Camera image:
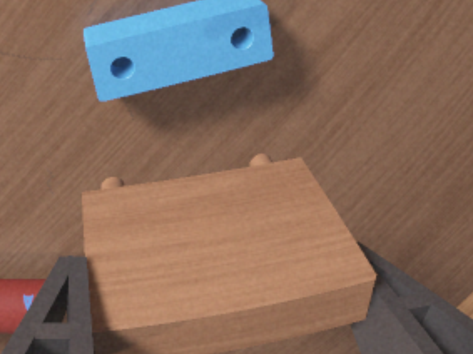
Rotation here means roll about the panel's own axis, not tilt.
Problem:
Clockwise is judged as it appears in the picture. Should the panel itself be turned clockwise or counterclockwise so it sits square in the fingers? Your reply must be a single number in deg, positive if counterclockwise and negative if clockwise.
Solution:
-9
